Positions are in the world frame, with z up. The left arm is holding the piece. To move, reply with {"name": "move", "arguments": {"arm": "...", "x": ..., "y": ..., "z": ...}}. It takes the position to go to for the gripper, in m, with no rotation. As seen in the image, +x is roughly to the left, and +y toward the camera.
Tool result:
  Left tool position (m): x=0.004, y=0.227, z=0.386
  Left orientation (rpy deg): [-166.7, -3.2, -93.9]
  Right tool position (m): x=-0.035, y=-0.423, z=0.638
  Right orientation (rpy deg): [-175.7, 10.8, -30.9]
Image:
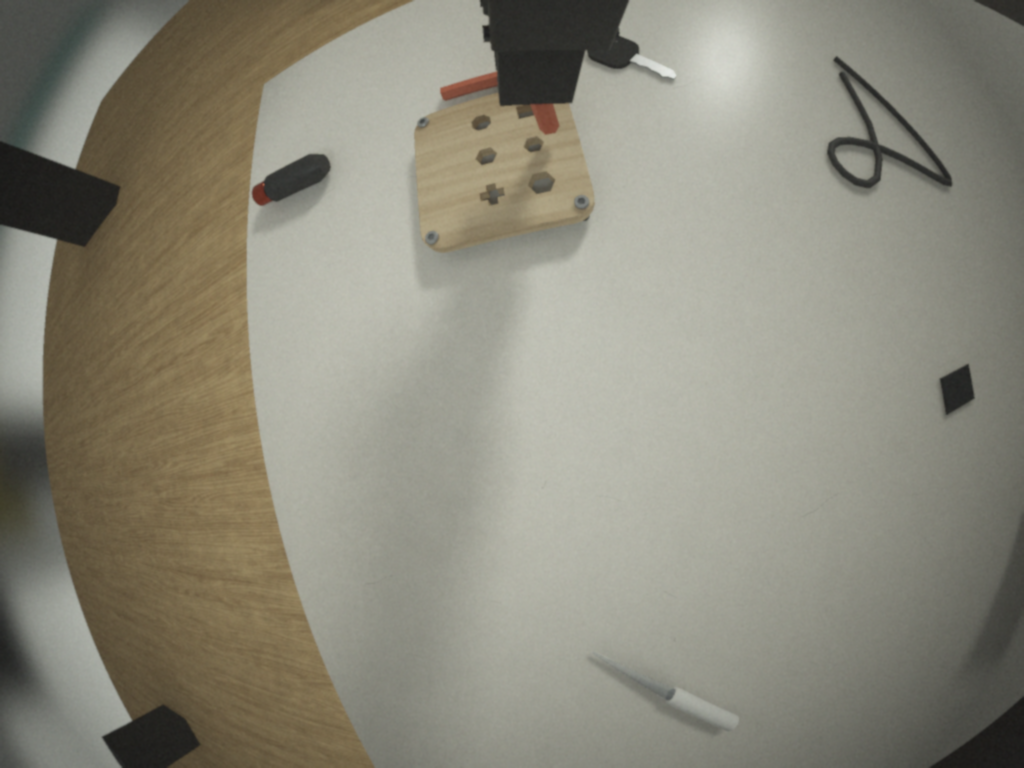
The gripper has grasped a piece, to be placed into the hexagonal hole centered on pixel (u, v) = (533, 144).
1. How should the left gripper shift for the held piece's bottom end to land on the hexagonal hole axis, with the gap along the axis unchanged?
{"name": "move", "arguments": {"arm": "left", "x": 0.012, "y": 0.228, "z": 0.386}}

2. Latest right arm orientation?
[-175.7, 10.8, -30.9]
